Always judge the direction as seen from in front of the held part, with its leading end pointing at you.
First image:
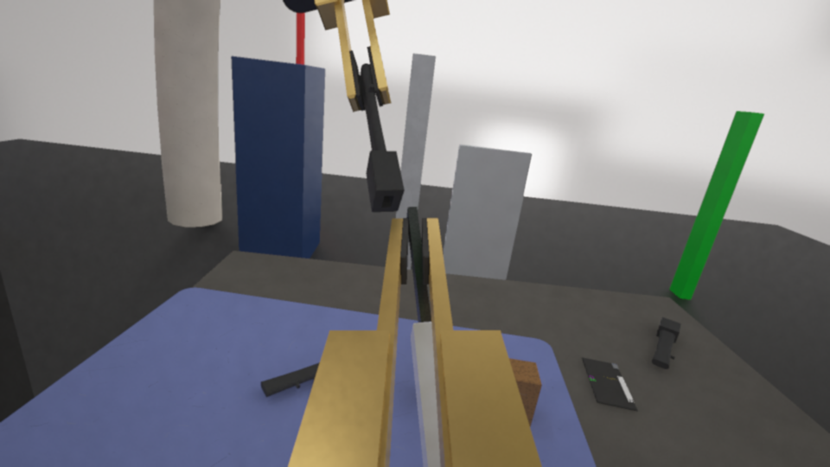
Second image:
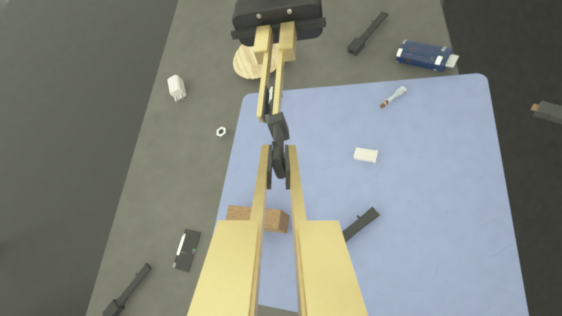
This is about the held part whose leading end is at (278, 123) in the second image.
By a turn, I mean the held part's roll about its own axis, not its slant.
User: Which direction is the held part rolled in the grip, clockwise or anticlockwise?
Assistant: Clockwise
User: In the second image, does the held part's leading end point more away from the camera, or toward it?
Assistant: Away
